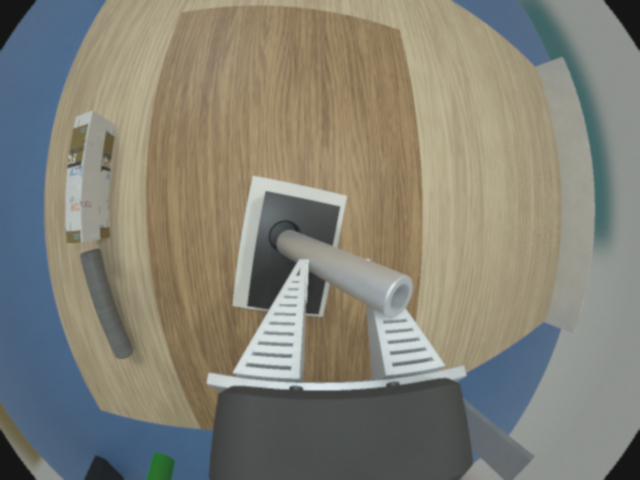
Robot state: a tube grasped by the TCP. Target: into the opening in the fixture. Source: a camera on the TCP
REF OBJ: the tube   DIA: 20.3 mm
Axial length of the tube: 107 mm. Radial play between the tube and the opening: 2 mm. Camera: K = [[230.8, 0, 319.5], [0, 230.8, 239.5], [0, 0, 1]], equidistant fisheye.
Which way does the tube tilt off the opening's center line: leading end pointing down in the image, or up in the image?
Up
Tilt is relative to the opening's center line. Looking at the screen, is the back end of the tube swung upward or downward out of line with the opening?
downward
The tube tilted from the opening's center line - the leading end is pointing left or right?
Left
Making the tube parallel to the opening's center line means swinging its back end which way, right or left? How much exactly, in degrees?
20° left
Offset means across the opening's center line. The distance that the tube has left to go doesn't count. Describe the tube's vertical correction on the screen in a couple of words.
Move it up
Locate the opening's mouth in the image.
[285, 237]
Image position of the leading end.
[288, 242]
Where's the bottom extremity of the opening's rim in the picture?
[285, 251]
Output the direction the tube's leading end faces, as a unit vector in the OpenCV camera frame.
[-0.55, -0.21, 0.80]
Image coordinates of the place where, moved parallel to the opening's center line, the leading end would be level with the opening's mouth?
[287, 241]
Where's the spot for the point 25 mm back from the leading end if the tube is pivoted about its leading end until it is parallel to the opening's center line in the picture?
[292, 247]
